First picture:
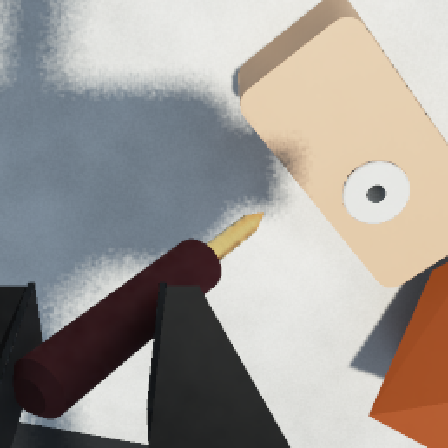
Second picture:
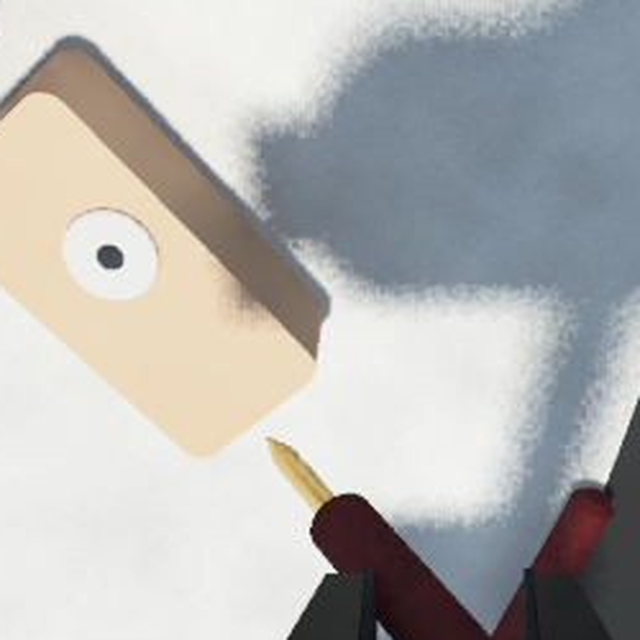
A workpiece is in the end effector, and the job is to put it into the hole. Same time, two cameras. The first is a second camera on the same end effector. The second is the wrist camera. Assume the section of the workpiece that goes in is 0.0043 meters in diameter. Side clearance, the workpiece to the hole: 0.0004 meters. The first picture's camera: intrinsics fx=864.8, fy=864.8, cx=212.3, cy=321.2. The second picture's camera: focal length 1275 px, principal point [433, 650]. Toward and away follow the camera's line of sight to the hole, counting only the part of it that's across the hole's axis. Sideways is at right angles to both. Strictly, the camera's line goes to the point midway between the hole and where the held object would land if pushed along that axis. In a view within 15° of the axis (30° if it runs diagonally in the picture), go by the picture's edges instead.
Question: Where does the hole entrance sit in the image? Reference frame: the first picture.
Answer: [376, 194]
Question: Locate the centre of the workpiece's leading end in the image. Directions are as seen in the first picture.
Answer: [262, 213]
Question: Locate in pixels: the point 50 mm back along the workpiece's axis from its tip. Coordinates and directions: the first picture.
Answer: [122, 323]
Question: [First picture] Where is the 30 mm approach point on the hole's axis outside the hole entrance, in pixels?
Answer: [397, 249]
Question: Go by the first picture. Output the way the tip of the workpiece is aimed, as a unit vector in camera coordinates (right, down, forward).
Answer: [0.50, -0.45, 0.73]
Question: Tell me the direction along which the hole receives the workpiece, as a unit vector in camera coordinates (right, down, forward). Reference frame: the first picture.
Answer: [0.00, -0.54, 0.84]
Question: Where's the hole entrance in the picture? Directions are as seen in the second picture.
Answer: [110, 257]
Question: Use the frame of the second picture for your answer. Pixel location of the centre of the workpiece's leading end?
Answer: [268, 438]
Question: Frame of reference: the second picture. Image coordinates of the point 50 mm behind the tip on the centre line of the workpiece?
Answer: [419, 613]
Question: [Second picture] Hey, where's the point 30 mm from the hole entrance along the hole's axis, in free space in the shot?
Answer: [73, 339]
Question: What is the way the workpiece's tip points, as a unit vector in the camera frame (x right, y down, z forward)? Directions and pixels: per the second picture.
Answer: [-0.50, -0.59, 0.64]
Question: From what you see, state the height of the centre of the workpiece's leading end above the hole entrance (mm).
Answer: 38.9 mm
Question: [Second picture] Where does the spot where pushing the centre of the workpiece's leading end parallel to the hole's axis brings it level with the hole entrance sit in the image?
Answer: [290, 323]
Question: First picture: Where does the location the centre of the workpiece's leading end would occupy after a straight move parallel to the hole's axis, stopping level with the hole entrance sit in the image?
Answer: [255, 145]
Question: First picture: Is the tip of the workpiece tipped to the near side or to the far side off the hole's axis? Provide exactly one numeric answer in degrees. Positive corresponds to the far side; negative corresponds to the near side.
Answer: 11
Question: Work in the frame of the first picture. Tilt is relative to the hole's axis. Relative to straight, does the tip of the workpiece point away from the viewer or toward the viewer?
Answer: away
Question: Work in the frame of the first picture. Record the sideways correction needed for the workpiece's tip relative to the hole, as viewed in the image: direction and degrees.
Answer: Left, 29°
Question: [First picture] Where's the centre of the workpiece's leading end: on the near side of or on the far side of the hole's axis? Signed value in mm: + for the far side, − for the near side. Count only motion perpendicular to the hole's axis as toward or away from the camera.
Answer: -21.6
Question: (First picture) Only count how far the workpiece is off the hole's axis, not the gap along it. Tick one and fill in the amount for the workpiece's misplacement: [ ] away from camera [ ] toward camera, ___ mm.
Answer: Toward camera, 21.6 mm
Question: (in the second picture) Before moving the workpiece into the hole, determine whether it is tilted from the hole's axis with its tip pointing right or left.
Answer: left
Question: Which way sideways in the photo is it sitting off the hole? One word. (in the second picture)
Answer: right
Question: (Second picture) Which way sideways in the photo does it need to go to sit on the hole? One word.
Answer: left
